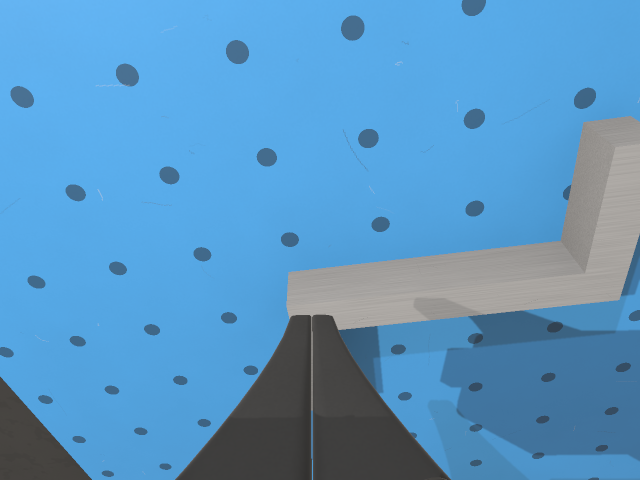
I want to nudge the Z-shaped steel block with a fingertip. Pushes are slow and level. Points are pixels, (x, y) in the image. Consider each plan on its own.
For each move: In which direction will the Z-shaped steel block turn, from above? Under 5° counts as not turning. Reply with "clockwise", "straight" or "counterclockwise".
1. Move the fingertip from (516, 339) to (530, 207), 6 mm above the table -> counterclockwise
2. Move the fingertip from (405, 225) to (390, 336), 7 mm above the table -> counterclockwise
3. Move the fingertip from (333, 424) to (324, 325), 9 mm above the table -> clockwise
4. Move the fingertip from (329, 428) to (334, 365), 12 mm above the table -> clockwise
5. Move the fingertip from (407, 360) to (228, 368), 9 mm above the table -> clockwise
